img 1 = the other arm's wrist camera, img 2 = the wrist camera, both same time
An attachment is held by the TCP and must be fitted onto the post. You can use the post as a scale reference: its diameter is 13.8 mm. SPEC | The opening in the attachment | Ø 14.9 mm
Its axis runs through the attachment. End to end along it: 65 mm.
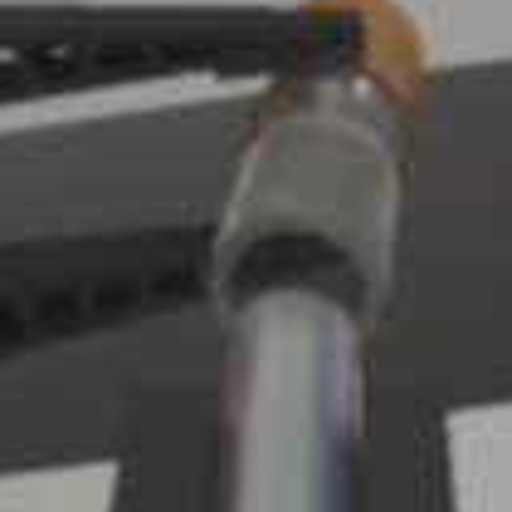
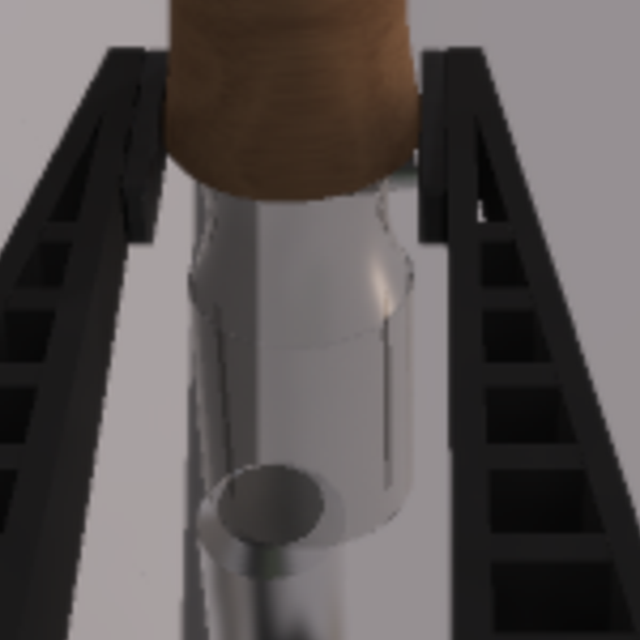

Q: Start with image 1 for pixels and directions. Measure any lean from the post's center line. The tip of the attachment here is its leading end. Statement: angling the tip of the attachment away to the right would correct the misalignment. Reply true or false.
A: true
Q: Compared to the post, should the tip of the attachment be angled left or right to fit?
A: Right.
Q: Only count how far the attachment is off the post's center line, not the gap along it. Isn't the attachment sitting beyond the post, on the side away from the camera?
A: No
